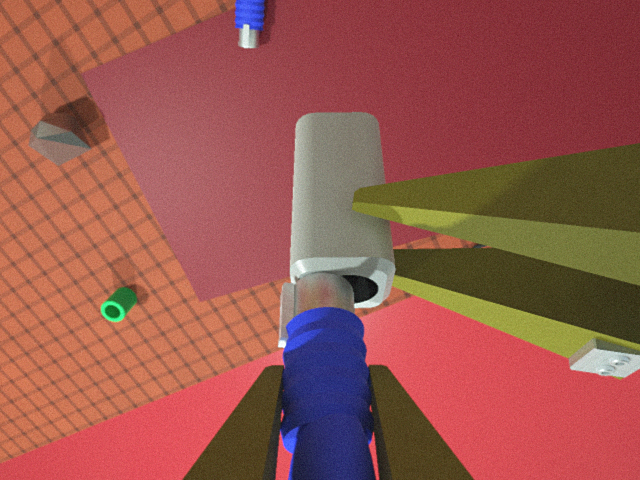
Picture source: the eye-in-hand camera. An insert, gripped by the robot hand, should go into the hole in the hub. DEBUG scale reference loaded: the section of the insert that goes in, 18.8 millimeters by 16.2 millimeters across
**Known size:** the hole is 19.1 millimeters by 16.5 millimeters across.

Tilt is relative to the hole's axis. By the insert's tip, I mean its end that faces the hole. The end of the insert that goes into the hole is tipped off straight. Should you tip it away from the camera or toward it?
toward
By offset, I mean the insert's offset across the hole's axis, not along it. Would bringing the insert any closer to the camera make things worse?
Yes
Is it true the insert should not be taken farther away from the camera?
No
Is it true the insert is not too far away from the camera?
Yes
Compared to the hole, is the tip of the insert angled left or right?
Left.
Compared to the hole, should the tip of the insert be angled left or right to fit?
Right.
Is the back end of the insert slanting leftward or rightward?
It slants rightward.
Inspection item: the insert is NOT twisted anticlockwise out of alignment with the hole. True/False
True
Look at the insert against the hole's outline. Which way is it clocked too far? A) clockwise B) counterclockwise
A
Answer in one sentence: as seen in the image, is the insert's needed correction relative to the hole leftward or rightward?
Its needed correction is rightward.
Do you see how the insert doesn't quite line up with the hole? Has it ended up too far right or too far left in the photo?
It's ended up too far left.
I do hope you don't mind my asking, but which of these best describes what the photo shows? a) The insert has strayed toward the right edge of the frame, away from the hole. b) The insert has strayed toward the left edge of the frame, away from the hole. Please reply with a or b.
b
